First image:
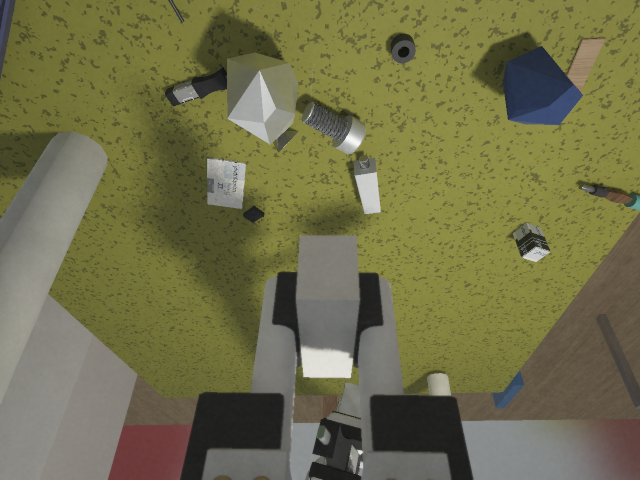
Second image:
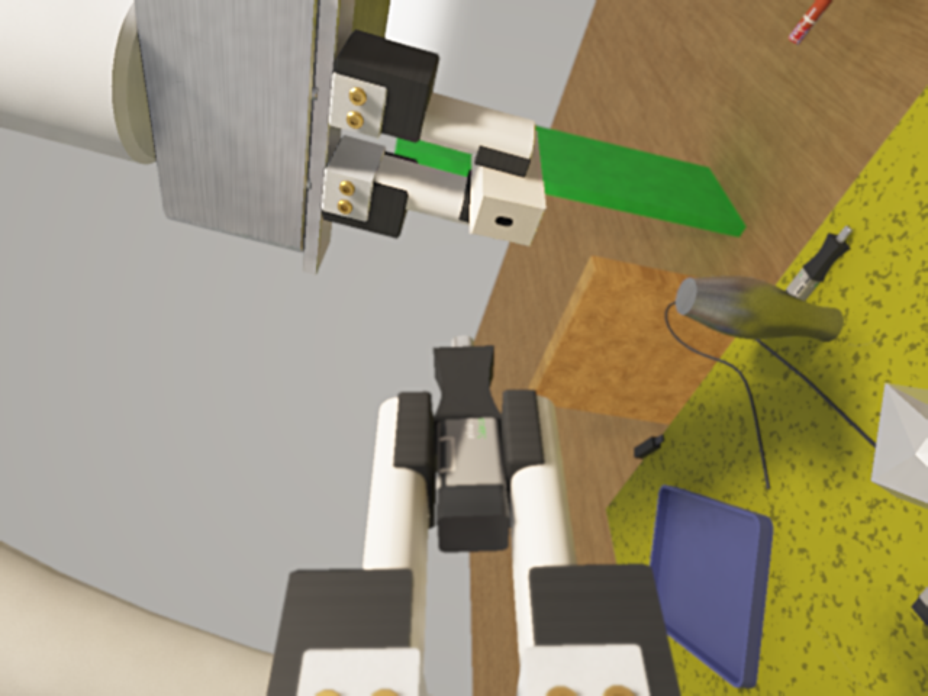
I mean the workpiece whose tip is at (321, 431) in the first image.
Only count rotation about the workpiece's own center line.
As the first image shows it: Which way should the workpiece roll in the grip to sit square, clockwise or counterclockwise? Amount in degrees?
0 degrees
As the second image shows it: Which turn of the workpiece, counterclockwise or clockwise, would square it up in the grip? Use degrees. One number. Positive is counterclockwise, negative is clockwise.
0
